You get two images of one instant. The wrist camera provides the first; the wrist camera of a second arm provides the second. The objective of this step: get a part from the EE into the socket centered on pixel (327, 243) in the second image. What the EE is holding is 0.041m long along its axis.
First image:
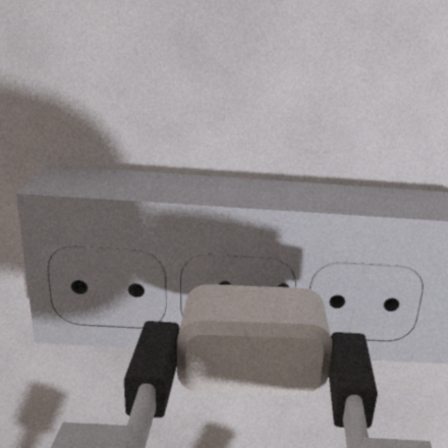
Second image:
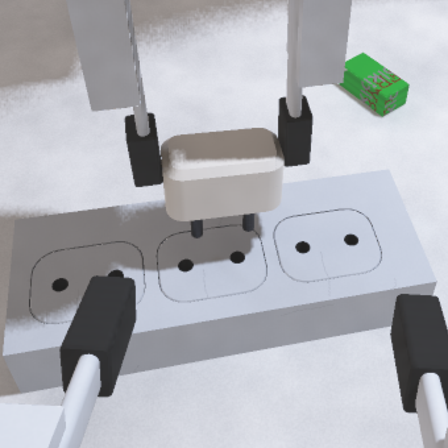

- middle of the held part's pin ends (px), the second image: (223,231)
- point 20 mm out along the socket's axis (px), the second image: (331,209)
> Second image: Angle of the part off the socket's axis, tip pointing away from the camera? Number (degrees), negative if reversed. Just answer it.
-3.7
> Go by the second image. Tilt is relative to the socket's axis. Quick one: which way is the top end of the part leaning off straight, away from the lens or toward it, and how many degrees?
Away from the lens, 3.7°
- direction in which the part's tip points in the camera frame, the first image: [-0.06, -0.35, 0.93]
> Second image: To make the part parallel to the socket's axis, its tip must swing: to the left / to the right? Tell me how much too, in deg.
right, 1.1°
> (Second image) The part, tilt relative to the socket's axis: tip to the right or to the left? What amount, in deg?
left, 1.1°
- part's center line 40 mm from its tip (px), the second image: (222,150)
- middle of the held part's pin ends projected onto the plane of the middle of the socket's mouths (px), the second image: (223,241)
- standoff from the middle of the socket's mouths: 6 mm
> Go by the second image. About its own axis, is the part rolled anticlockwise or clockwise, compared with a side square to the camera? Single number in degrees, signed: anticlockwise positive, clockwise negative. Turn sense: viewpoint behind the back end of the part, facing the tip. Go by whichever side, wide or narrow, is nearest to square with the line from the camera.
7.6
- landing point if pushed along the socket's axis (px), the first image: (255,276)
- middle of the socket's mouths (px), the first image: (364,303)
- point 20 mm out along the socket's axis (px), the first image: (373,339)
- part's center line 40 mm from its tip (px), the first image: (254,362)
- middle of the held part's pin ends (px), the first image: (254,287)
